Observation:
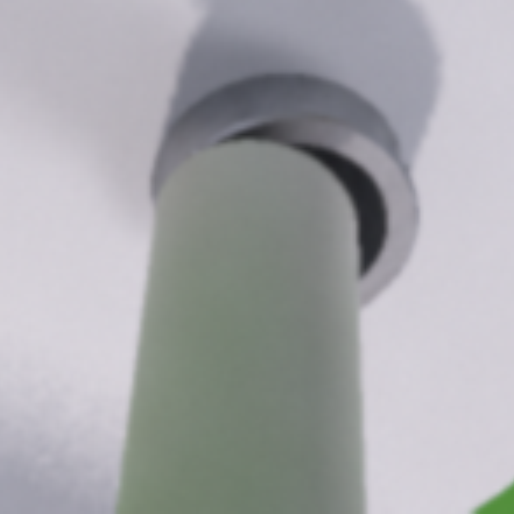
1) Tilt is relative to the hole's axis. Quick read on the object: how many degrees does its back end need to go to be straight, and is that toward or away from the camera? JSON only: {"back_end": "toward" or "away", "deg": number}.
{"back_end": "away", "deg": 3}
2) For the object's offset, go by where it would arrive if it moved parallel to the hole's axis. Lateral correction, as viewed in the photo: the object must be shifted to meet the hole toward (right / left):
Right
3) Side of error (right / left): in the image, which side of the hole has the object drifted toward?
Left
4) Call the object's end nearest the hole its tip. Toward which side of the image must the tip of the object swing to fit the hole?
Left
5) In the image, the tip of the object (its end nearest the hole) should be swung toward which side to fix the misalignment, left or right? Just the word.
left
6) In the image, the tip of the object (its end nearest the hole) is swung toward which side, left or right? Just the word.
right
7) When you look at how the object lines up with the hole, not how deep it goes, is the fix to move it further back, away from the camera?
Yes
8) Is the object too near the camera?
Yes
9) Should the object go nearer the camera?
No
